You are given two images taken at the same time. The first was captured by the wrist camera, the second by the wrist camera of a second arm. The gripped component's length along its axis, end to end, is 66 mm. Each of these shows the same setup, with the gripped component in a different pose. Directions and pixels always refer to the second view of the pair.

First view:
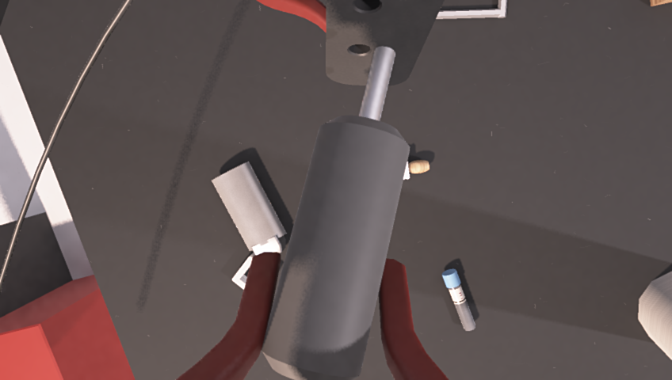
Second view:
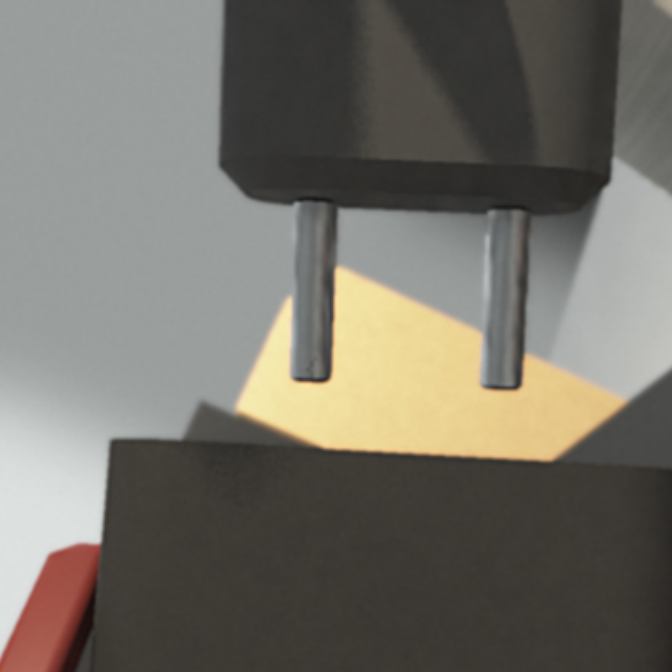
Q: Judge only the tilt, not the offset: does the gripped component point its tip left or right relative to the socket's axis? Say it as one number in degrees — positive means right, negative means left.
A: +1.1
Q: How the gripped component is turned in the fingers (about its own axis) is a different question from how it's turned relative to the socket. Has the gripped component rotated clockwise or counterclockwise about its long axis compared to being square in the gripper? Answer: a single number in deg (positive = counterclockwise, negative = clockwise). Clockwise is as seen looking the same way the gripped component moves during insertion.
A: -0.1
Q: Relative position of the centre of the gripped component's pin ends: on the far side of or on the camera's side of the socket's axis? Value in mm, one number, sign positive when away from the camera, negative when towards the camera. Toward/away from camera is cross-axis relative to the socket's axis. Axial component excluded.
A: +4.6
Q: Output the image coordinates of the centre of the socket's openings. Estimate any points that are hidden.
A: (357, 455)

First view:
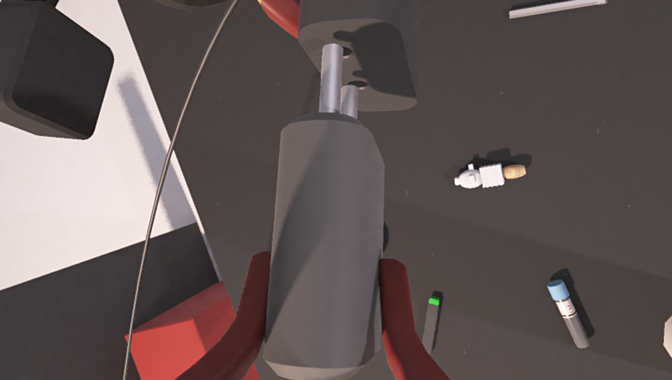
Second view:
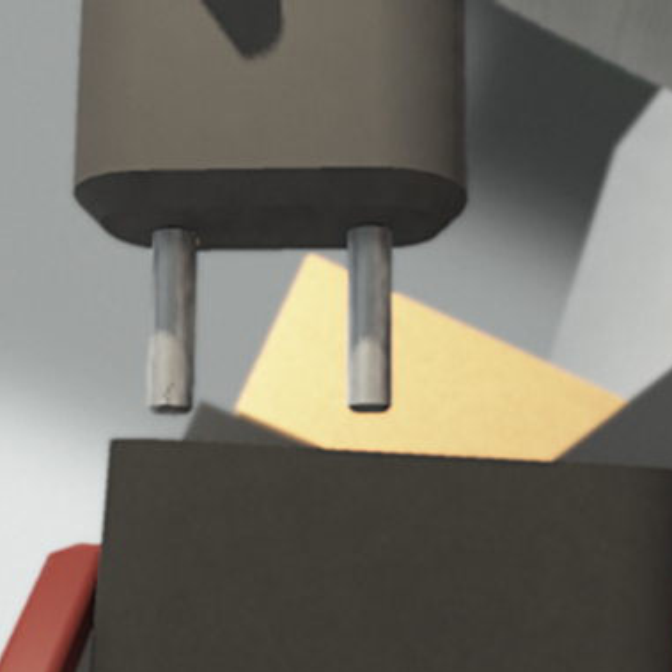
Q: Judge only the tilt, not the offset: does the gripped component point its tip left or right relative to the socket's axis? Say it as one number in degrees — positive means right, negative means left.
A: +3.1
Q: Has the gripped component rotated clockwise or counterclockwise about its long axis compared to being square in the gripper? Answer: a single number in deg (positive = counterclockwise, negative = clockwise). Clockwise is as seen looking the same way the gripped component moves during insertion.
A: +13.8
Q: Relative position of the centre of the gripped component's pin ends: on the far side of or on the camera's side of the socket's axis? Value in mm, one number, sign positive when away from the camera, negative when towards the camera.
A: +1.0
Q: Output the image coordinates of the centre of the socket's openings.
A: (357, 455)

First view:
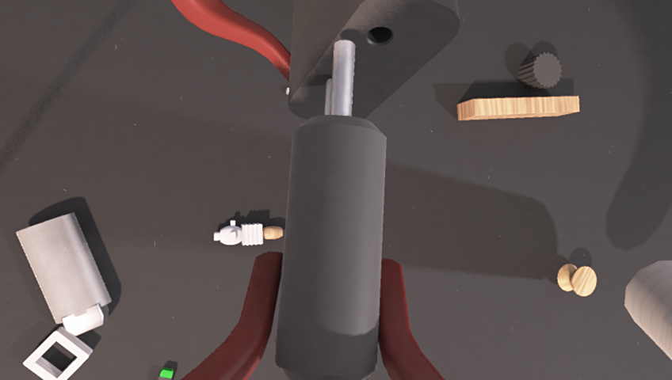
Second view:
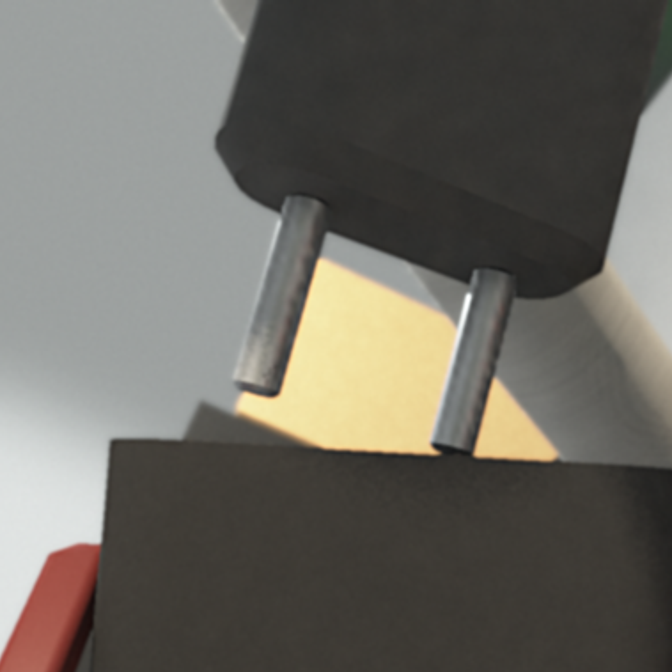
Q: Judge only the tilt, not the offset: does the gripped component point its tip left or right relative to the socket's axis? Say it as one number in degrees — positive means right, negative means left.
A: -11.7
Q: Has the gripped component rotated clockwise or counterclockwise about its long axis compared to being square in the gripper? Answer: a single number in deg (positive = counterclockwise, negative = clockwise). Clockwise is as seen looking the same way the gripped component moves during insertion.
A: -5.2
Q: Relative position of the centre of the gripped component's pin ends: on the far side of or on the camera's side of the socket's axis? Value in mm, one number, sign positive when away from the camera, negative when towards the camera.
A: -4.9
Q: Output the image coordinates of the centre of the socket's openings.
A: (357, 455)

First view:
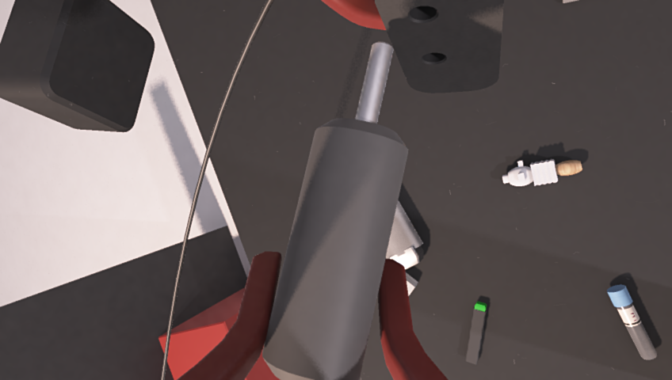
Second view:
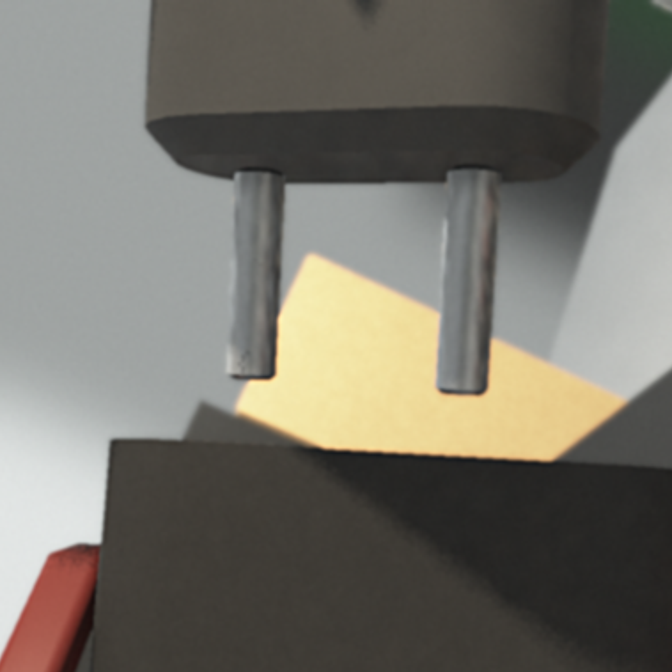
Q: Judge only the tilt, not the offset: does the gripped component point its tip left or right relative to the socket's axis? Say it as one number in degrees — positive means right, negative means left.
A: +0.5
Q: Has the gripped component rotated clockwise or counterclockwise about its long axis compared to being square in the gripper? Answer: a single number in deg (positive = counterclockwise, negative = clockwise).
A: +0.3
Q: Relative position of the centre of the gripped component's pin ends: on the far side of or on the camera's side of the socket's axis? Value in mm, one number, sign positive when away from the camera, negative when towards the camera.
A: -10.9
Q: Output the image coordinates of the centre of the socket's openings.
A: (357, 455)
